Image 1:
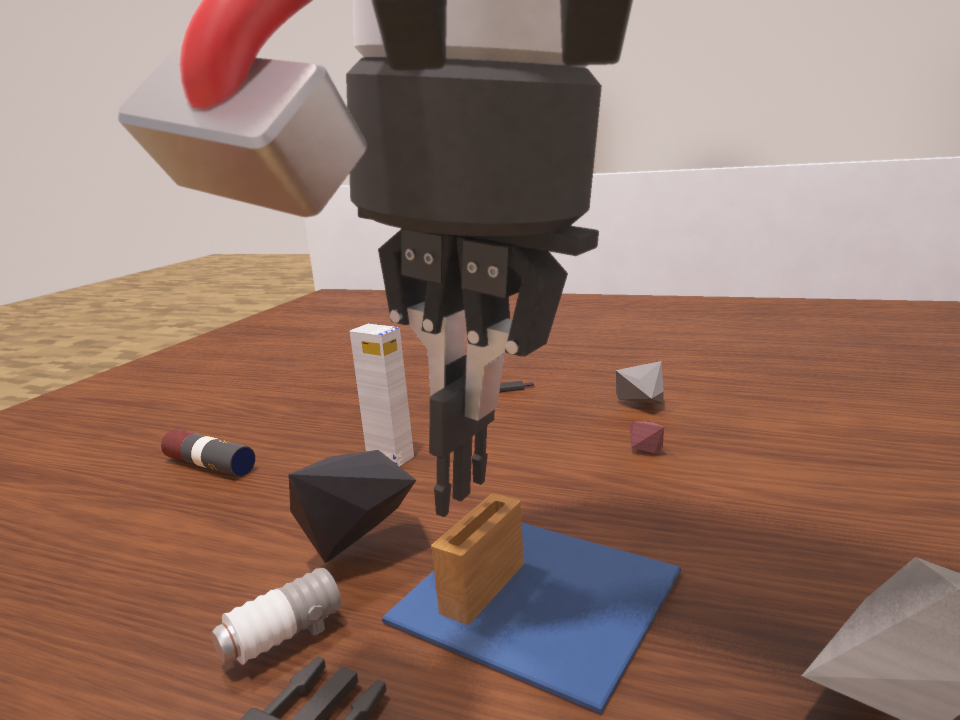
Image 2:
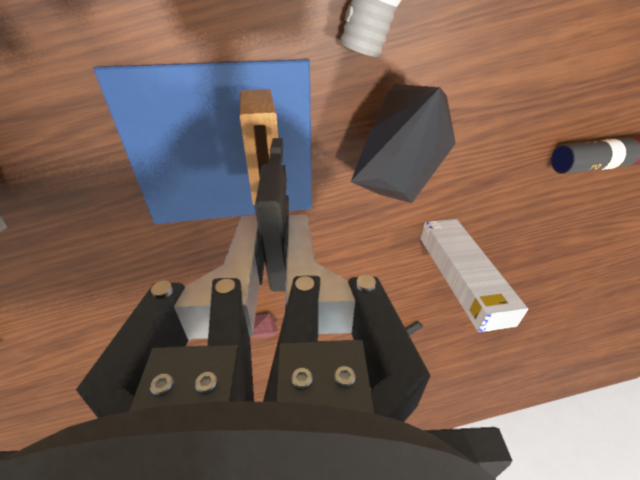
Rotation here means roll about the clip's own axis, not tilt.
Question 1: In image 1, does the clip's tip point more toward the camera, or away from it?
Away
